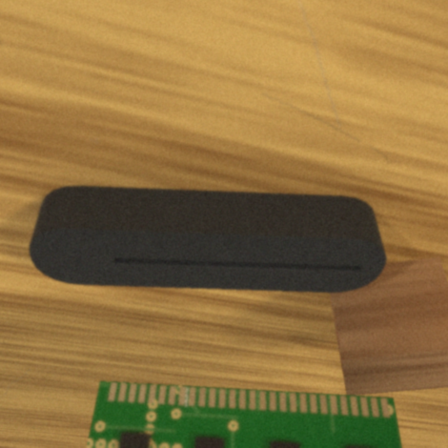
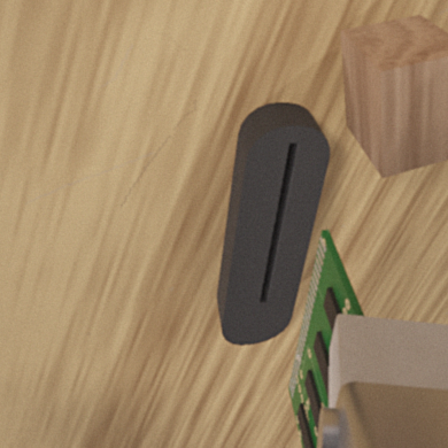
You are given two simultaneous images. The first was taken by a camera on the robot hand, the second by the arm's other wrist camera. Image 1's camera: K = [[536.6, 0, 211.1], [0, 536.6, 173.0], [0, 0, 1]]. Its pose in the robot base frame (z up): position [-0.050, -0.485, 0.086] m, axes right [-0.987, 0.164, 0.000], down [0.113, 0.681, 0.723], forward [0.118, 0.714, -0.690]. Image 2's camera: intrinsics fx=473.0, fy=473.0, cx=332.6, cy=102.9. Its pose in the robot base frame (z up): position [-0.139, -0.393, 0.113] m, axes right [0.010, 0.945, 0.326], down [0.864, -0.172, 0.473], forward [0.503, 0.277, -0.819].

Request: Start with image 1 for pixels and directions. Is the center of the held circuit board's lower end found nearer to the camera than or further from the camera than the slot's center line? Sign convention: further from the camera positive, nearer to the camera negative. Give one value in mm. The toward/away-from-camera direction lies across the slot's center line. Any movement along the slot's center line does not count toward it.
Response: -0.2

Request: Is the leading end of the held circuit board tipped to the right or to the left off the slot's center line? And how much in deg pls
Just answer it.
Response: 3.3 deg right

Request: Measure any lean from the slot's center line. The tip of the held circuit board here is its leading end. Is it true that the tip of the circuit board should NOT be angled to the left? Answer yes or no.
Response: no

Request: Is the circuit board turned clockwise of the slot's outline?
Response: No.

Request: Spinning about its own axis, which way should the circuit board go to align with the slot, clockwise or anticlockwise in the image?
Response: It should go clockwise.
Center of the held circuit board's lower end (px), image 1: (244,390)
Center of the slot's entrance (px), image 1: (239,265)
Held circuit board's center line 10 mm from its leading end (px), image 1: (244,442)
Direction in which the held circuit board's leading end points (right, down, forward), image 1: [0.06, -0.72, 0.69]
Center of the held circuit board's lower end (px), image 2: (305,318)
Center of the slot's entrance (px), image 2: (277,230)
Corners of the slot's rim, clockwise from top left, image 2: (289,144), (298,144), (266,301), (259,302)
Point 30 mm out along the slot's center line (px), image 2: (306,318)
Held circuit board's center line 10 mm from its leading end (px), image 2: (317,358)
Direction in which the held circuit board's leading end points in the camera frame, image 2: [-0.31, -0.52, 0.79]
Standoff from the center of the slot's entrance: 30.1 mm
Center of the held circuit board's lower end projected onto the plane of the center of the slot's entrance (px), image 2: (276,230)
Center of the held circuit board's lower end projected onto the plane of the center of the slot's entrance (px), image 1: (239,264)
